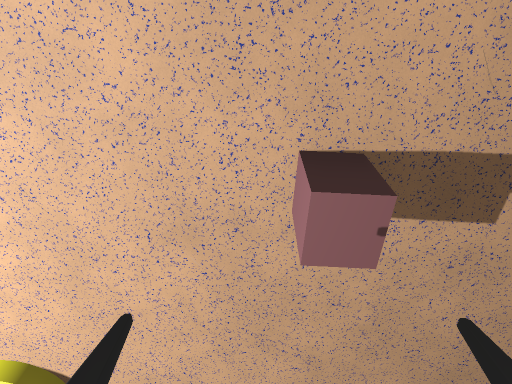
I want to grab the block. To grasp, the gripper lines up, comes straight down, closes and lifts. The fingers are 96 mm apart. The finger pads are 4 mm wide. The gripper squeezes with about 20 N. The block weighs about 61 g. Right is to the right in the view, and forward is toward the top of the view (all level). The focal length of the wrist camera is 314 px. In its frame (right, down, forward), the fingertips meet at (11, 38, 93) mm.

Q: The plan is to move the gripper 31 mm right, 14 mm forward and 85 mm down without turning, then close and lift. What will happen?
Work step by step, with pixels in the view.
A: Open fingertips: (246, 164) and (435, 165)
Their height above the table: 14 mm
Way in: clear.
The fingers overlap it by 35 mm from their tips.
Width at the pads: 35 mm
Once gripped, the pads press on it head-on.
Weight: about 61 g
Center of mass: (334, 205), 19 mm horizontally from the middle of where it's gripped
The pads can hold that.
Answer: It's held firmly, and lifts cleanly.

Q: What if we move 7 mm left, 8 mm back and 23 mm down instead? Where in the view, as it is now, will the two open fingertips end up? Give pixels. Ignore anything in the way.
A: (140, 282) and (398, 285)

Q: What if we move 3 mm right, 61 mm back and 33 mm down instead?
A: (187, 349) and (388, 352)
